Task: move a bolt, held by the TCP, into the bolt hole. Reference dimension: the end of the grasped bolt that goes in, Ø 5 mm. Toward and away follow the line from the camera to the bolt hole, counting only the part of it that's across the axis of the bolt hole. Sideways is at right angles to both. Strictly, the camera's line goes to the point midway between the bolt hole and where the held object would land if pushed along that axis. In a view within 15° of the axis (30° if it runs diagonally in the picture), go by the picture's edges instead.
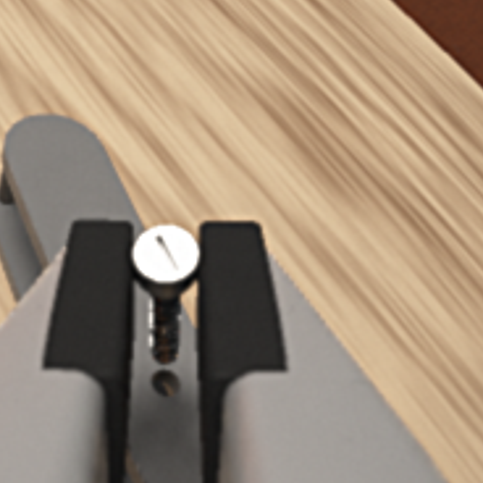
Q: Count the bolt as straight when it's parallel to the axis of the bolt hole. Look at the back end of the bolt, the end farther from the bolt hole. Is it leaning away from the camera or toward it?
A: Toward it
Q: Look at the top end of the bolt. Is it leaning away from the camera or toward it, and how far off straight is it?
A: Toward the camera, 15 degrees
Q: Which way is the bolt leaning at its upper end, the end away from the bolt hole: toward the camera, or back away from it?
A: Toward the camera
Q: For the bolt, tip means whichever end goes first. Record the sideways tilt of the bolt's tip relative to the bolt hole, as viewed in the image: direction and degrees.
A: Right, 11°
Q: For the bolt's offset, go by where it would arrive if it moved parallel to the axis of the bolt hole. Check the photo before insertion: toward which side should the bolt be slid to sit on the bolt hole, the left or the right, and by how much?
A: The right, 3 mm
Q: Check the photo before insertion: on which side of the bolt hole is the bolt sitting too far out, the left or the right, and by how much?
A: The left, 3 mm
